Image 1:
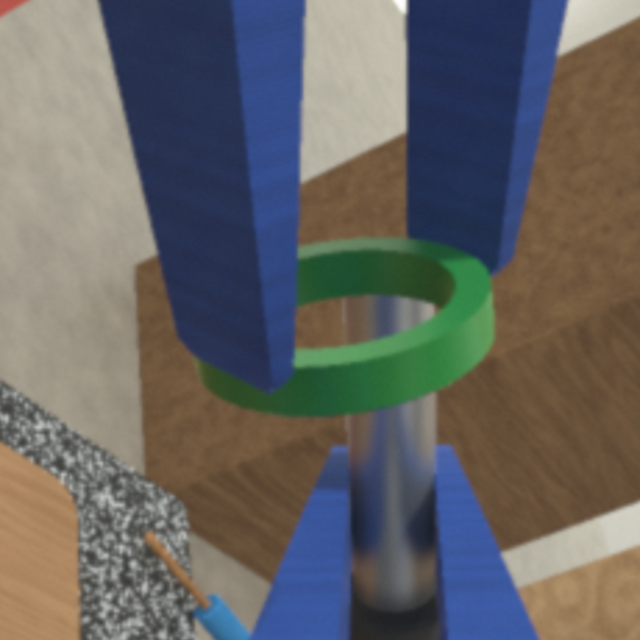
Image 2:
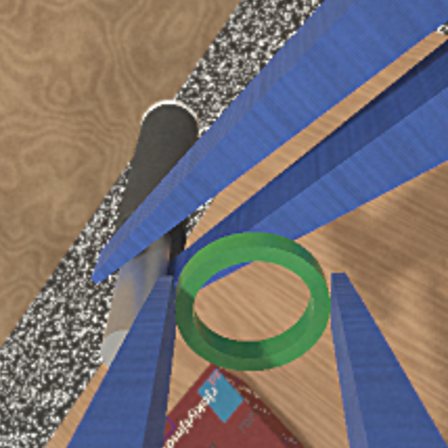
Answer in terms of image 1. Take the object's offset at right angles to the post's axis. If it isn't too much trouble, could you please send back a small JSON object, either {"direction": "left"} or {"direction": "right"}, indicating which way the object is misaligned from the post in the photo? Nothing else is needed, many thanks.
{"direction": "left"}
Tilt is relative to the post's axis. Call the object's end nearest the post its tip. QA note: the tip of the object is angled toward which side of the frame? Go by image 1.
Right
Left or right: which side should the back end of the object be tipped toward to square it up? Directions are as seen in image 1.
Right
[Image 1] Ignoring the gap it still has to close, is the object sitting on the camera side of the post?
Yes
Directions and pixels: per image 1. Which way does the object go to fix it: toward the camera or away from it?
Away from the camera, 27.6 mm.
